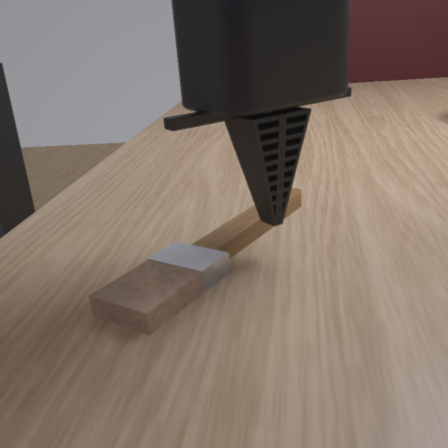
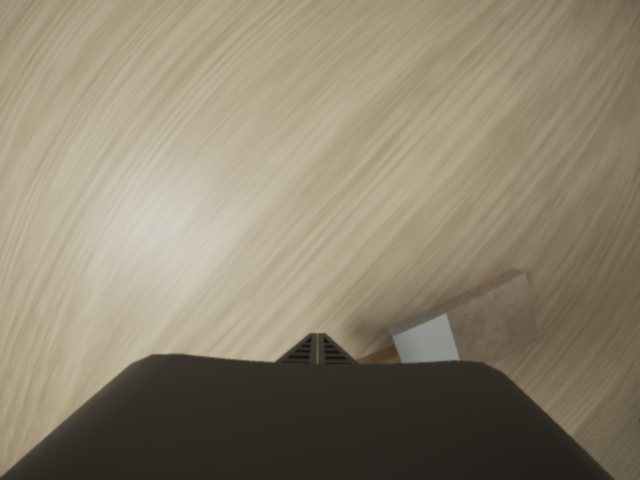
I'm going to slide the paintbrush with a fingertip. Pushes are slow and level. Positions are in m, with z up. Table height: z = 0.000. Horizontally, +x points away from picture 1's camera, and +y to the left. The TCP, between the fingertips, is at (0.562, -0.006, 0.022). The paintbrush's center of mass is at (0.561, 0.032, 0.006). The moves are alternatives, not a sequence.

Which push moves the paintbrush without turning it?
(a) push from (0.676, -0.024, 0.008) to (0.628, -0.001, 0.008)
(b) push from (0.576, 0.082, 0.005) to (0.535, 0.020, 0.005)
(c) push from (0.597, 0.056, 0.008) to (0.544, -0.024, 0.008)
(a)

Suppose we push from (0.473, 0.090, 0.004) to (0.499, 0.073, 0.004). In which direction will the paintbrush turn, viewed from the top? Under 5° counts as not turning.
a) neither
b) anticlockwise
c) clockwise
a

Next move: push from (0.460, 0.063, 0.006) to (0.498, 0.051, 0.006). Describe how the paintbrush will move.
It slides along with almost no turn.
